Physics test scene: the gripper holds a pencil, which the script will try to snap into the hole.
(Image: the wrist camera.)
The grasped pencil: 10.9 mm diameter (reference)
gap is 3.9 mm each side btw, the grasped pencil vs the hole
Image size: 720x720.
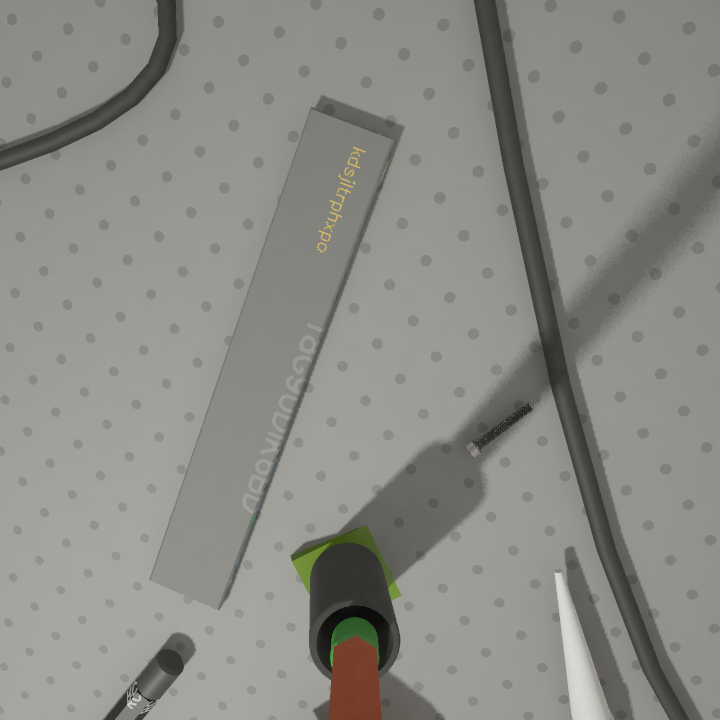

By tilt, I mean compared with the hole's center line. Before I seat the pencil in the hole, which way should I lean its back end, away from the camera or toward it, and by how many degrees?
Away from the camera, by 5 degrees.

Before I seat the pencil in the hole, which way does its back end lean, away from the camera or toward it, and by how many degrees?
Toward the camera, by 5 degrees.

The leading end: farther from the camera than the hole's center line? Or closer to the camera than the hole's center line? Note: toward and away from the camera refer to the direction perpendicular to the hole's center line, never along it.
Closer

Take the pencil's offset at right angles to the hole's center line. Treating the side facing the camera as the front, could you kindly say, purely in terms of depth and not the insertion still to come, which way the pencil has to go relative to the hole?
Toward the back

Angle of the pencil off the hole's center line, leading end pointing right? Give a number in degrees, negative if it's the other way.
3

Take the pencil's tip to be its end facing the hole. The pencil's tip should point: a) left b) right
a
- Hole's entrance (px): [355, 642]
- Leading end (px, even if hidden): [354, 638]
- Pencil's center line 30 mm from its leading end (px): [354, 704]
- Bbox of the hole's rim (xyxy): [316, 605, 393, 679]
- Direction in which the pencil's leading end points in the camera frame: [0.00, 0.00, 1.00]
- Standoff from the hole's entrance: 2.5 mm
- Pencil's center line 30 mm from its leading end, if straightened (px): [364, 716]
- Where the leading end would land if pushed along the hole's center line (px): [354, 633]
